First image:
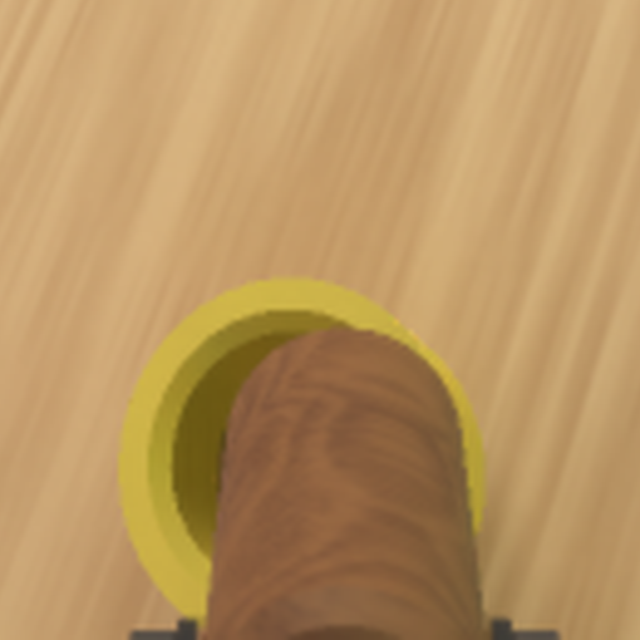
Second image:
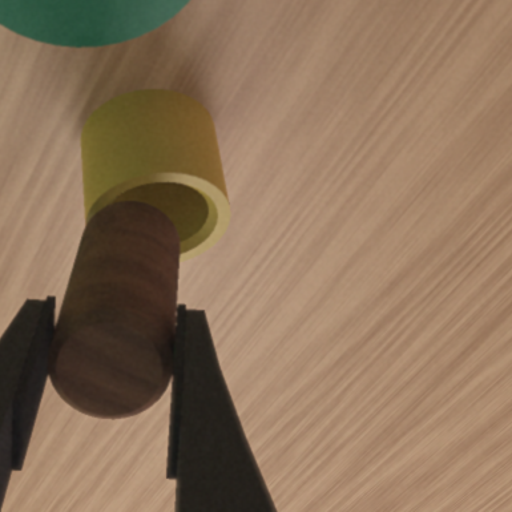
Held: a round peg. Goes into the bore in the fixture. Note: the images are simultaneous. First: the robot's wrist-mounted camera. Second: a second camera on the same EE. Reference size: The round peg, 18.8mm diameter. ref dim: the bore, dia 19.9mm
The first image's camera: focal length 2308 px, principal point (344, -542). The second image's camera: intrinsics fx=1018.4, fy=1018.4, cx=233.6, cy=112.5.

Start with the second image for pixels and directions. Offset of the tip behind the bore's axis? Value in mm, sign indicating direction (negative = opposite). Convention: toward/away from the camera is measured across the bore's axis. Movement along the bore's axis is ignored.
1

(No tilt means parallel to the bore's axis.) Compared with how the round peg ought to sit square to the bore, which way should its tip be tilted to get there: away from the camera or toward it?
Toward it

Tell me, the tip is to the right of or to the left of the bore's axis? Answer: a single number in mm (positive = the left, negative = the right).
6

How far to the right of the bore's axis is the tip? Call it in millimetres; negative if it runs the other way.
-6

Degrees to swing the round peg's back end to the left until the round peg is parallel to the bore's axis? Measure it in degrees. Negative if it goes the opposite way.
-6
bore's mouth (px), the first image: (285, 458)
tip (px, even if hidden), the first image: (344, 437)
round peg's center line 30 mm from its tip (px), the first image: (344, 626)
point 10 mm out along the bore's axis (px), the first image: (261, 449)
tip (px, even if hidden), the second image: (131, 243)
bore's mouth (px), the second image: (158, 222)
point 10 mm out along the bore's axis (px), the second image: (163, 263)
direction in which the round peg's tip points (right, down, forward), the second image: [-0.02, -0.29, 0.96]
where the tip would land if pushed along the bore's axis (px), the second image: (129, 227)
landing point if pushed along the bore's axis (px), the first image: (352, 441)
